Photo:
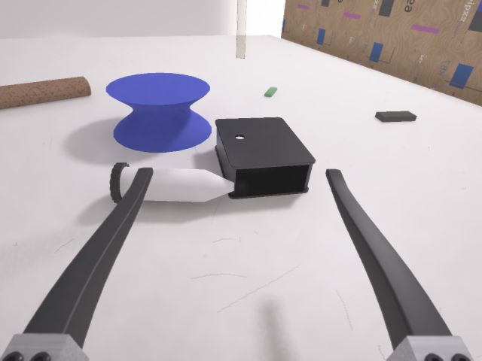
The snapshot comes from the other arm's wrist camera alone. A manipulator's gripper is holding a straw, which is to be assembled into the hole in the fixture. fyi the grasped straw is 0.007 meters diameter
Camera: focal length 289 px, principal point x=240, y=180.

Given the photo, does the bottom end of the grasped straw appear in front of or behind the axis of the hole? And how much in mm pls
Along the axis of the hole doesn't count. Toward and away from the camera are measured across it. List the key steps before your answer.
Bottom at x=240, y=58, hole at x=239, y=136
Gap along the axis ≈ 68.7 mm
Pushed straight in, it lands at x=236, y=138
Its miss has a component of 1.6 px toward the viewer
Scale that way ≈ 0.5 px/mm
Offset = 1.6 / 0.5 = 3.2 mm
So: 3.2 mm in front
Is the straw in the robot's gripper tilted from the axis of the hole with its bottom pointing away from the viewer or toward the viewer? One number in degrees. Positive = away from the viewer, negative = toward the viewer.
-9
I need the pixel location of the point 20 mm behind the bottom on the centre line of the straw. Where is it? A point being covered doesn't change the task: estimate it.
x=241, y=28
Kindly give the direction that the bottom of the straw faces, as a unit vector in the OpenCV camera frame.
[-0.03, 0.89, 0.45]
